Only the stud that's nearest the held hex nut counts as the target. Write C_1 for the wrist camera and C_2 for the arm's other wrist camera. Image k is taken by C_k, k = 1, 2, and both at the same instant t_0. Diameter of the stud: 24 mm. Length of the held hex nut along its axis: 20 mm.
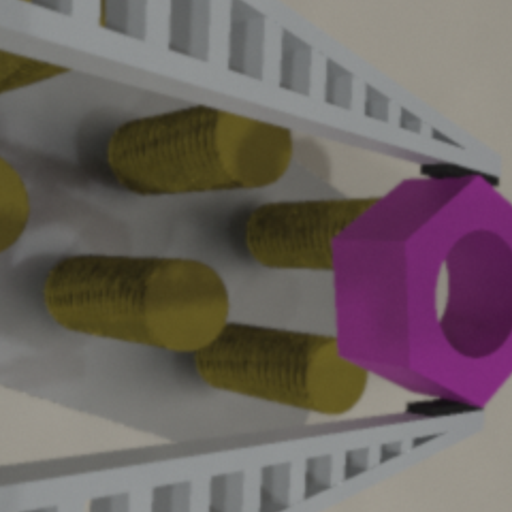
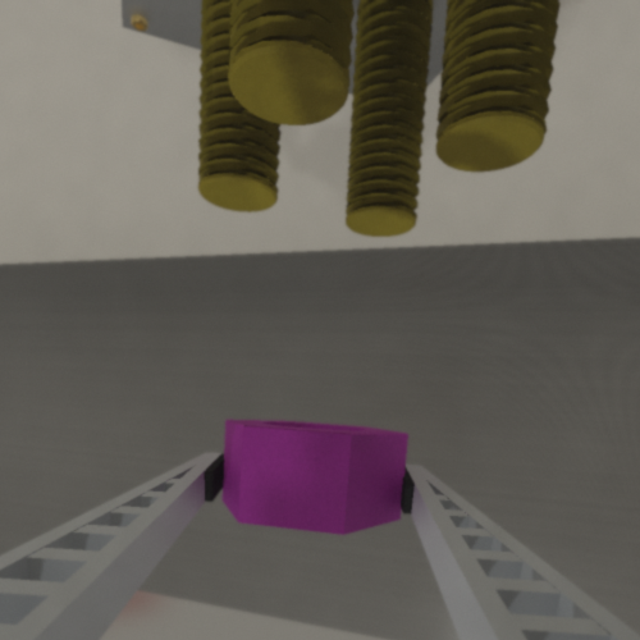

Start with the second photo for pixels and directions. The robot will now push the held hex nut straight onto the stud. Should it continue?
No. Move the held hex nut 8.9 mm left and 12.9 mm towards the camera. Then push it straight on.
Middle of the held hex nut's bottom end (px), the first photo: [407, 288]
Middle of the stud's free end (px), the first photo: [189, 305]
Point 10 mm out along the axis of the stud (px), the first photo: [210, 308]
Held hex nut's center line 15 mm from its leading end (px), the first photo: [460, 292]
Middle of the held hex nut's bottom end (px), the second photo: [313, 426]
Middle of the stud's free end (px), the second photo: [289, 93]
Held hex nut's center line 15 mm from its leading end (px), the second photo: [309, 487]
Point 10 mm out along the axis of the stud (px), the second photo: [286, 149]
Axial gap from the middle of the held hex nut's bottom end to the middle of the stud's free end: 64.3 mm
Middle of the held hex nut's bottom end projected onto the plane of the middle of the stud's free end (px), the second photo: [330, 133]
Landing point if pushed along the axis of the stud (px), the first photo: [238, 277]
